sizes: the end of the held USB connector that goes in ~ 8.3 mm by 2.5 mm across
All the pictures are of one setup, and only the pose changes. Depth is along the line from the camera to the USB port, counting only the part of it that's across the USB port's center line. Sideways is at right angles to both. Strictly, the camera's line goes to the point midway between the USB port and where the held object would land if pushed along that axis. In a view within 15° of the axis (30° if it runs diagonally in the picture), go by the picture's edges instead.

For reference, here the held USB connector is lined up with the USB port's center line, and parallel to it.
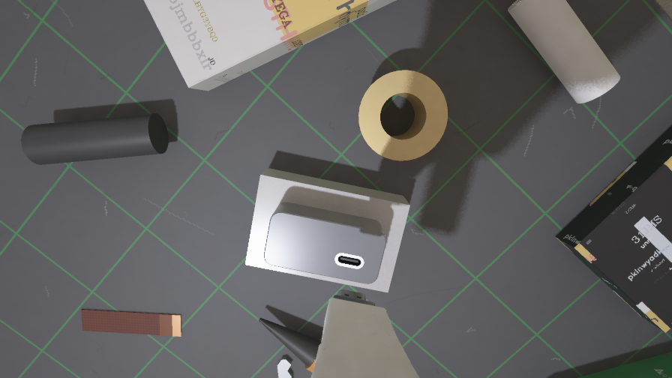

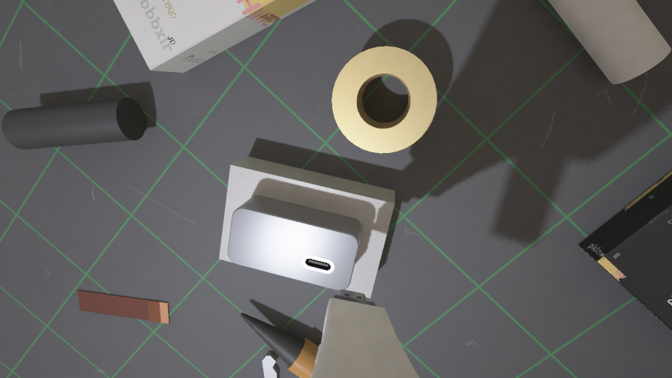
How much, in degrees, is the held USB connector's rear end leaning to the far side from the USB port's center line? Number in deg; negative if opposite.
-6
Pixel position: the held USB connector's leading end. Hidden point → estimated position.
(351,294)
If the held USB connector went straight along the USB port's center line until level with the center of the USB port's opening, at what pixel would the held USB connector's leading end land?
(355,276)
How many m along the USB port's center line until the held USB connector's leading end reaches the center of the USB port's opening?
0.011 m

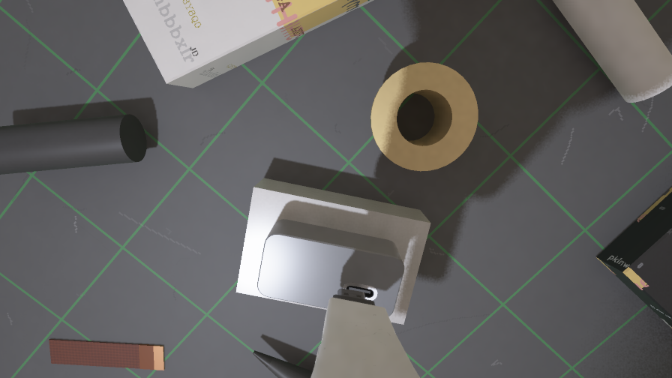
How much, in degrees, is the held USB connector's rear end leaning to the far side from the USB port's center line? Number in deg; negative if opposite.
+1
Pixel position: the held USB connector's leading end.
(351,293)
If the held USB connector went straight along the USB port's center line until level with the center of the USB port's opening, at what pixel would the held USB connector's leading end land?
(351,289)
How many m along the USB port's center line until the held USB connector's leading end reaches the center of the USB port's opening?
0.002 m

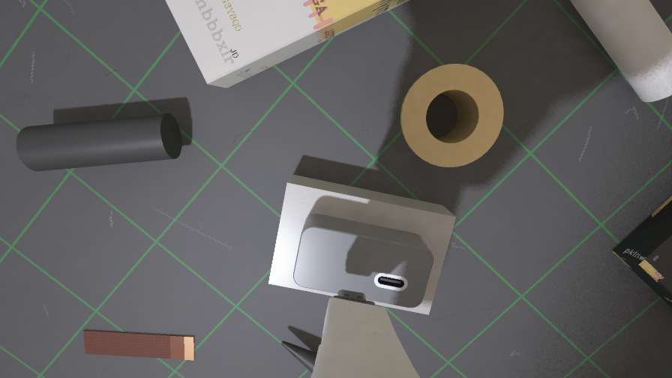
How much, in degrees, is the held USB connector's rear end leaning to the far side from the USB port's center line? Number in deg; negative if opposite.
0
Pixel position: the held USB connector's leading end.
(351,294)
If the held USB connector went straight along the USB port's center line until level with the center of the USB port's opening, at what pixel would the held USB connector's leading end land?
(350,282)
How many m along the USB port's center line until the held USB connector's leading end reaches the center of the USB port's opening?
0.009 m

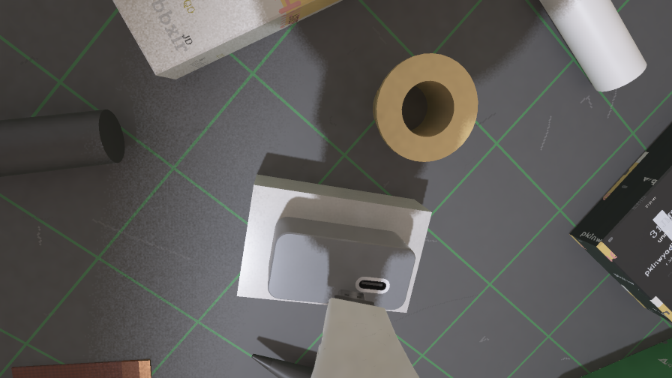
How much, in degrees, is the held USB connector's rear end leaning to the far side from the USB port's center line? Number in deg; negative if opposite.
-5
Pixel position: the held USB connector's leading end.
(351,294)
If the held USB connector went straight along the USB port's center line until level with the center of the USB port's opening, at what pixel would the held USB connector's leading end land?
(350,292)
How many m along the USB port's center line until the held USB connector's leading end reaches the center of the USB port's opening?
0.002 m

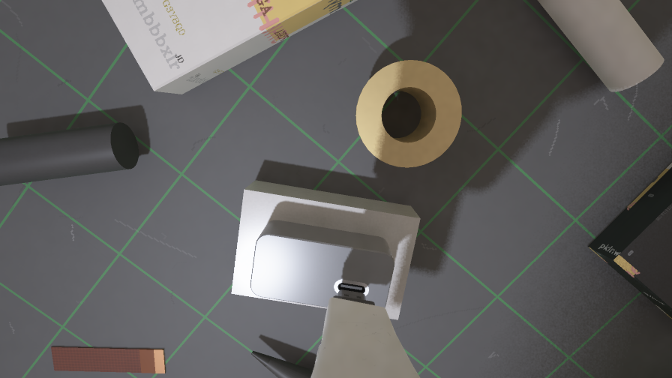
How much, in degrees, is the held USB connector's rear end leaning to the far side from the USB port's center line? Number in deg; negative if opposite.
0
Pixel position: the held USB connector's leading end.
(351,294)
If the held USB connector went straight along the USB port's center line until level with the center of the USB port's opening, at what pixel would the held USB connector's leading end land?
(351,288)
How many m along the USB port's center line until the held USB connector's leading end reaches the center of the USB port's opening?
0.004 m

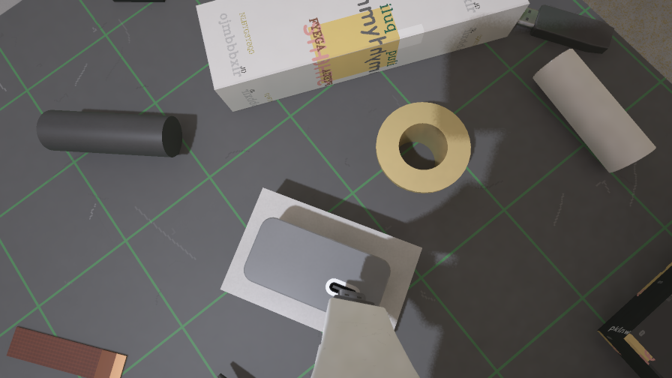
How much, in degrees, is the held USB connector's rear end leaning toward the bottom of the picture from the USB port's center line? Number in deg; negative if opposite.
+22
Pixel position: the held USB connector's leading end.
(351,294)
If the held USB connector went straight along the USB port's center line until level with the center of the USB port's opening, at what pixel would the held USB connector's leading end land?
(351,294)
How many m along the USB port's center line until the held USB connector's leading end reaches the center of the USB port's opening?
Can't tell exactly from nearly end-on: about 0.000 to 0.004 m. A look from the side would help.

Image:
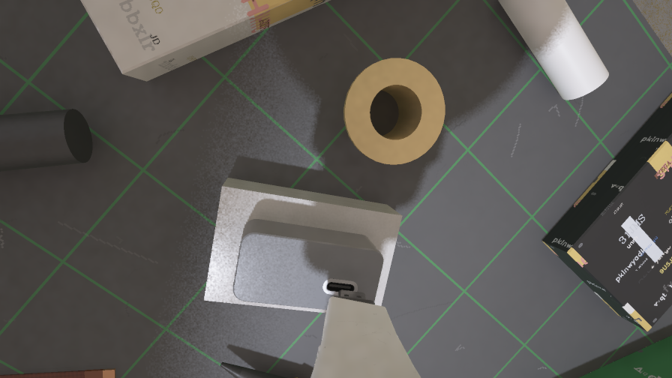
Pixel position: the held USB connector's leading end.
(351,294)
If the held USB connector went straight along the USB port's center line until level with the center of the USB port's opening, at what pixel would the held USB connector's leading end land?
(350,291)
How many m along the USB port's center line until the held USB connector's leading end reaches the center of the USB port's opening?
0.002 m
